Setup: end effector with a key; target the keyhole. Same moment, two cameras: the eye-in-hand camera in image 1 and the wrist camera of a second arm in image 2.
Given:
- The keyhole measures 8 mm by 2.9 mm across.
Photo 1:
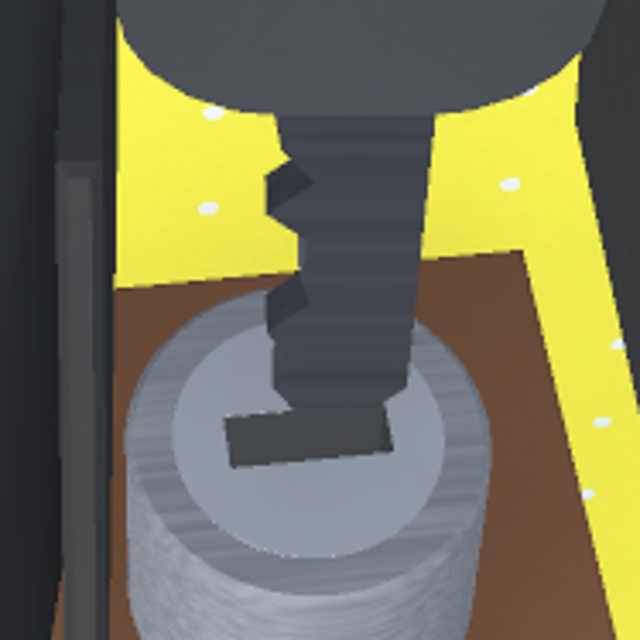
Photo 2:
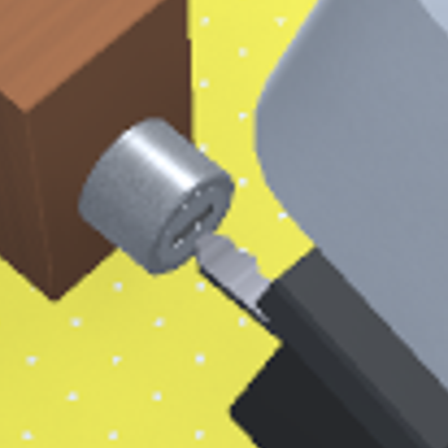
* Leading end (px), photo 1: (326, 403)
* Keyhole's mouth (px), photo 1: (308, 435)
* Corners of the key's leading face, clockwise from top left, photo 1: (303, 385), (348, 385), (350, 423), (304, 423)
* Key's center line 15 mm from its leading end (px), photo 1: (340, 216)
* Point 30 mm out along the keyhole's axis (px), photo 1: (330, 43)
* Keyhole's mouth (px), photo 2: (192, 225)
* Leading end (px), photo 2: (201, 240)
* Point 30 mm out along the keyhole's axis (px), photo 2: (351, 356)
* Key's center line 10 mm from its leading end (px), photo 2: (253, 283)
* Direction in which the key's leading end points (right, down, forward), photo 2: [-0.73, -0.58, 0.35]
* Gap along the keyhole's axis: 2.6 mm
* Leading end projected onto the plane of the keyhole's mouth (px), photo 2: (187, 229)
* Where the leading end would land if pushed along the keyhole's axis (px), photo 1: (324, 433)

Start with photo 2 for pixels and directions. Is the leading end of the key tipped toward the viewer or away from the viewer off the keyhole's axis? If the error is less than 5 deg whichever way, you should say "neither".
neither

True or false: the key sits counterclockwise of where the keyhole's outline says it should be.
False.

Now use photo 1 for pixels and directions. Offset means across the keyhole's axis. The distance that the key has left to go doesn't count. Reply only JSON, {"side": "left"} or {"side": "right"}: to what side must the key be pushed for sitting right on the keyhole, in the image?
{"side": "left"}

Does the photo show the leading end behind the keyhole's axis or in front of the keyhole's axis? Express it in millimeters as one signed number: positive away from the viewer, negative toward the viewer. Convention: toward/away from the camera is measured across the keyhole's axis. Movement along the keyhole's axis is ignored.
0.2
